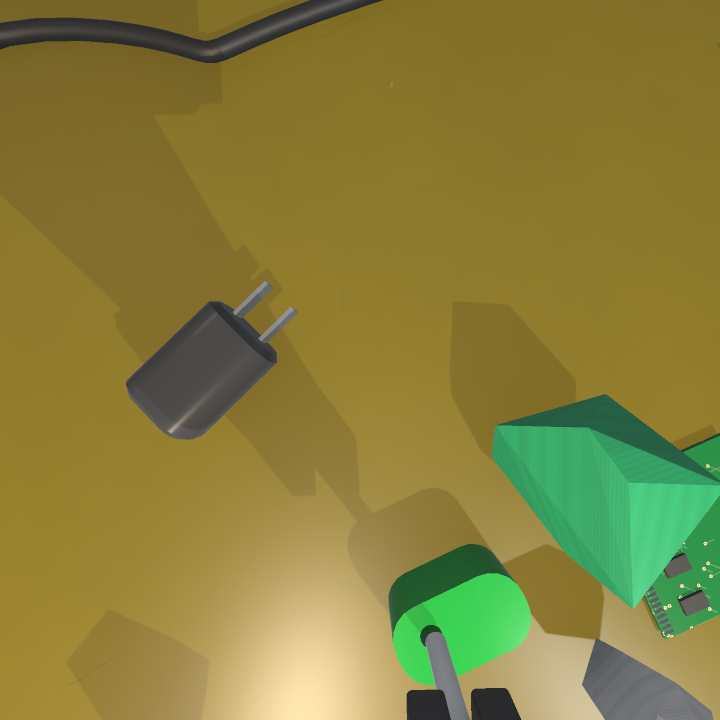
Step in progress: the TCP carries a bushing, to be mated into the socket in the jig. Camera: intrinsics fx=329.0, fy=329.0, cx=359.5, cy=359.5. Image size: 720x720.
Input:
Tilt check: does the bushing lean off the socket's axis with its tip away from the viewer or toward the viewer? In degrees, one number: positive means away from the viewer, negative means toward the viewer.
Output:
-4
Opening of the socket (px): [431, 636]
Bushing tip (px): [435, 642]
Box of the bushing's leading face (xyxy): [425, 631, 445, 652]
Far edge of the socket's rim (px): [434, 648]
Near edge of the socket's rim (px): [428, 625]
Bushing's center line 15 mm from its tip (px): [449, 692]
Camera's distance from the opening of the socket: 13.6 cm
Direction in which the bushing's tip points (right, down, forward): [0.00, -0.01, 1.00]
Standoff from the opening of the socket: 0.0029 m
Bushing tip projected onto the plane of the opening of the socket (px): [433, 634]
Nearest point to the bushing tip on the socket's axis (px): [433, 644]
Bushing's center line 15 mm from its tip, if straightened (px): [448, 688]
